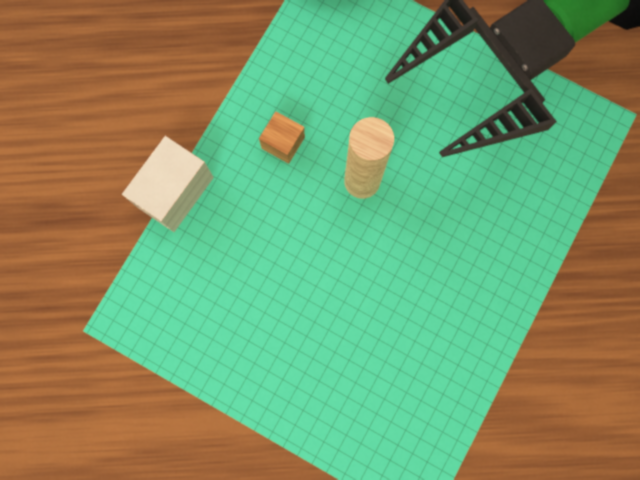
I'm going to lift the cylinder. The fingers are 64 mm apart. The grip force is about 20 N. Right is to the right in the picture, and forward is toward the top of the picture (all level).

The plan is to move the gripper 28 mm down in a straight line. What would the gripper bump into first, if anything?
Nothing
